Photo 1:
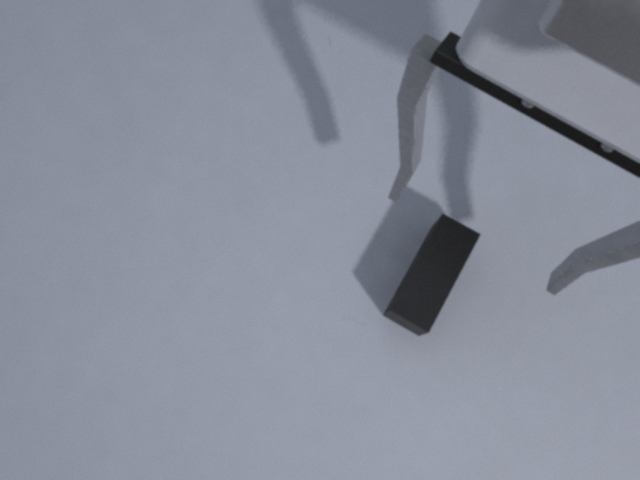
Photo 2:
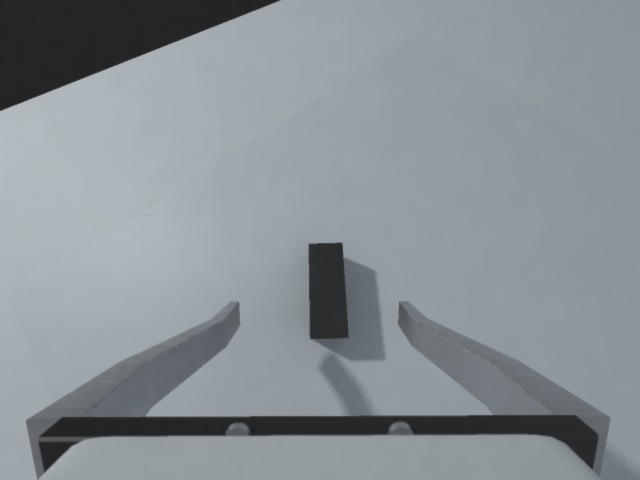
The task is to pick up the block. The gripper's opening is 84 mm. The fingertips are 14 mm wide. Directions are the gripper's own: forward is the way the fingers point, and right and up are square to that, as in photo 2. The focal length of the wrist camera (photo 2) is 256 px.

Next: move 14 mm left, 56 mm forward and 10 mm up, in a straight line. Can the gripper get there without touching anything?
Yes.

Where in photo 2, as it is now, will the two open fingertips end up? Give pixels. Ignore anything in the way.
(243, 268) and (357, 268)
